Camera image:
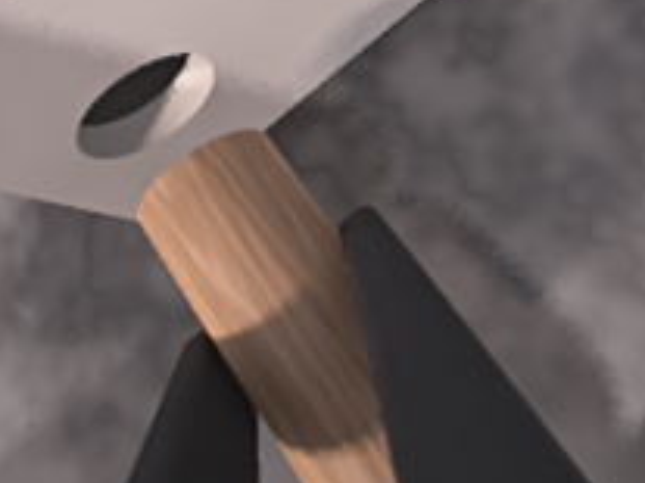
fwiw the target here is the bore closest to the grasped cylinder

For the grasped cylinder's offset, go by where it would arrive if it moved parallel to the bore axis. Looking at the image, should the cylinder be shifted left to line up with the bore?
Yes
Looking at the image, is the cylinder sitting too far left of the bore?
No
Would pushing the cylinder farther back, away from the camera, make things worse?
Yes
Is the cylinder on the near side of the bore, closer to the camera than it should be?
No
